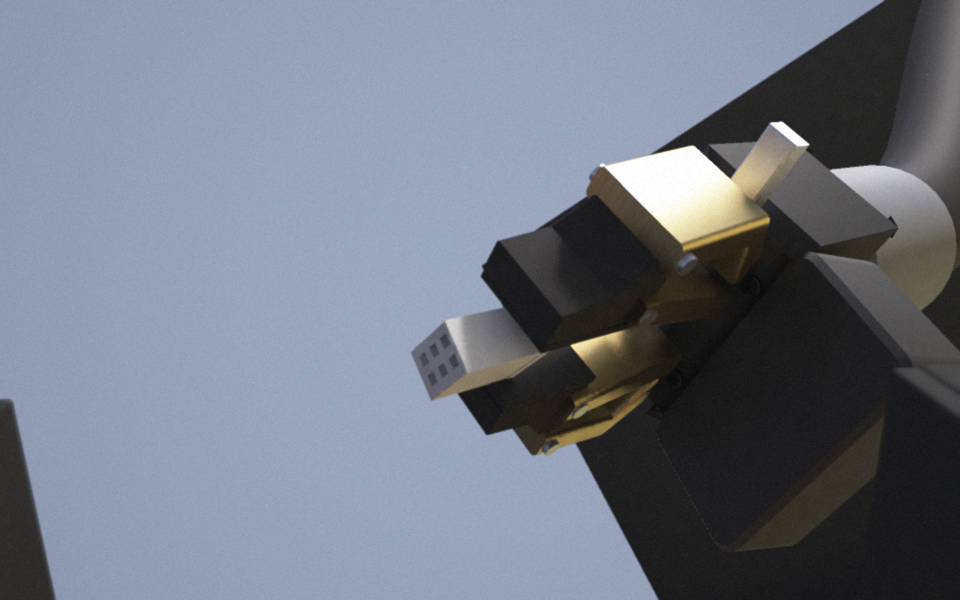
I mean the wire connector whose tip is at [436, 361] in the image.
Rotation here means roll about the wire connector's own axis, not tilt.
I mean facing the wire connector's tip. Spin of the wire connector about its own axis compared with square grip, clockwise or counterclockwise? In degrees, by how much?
17.2° clockwise
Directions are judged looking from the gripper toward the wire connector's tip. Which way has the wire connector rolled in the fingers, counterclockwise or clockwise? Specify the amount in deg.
17.2° counterclockwise
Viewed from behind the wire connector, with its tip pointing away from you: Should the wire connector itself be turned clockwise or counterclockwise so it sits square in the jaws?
Clockwise
